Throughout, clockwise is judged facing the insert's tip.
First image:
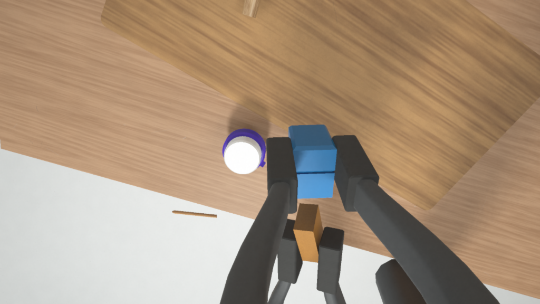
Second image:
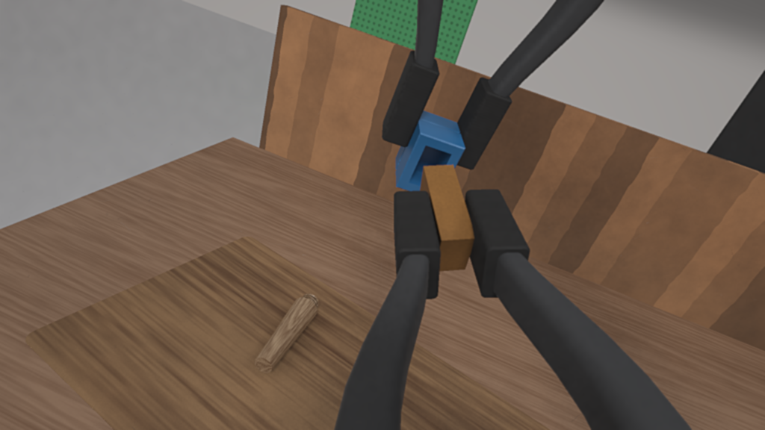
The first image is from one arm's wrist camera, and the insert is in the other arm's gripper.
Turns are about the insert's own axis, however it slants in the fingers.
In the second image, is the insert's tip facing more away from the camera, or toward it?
away
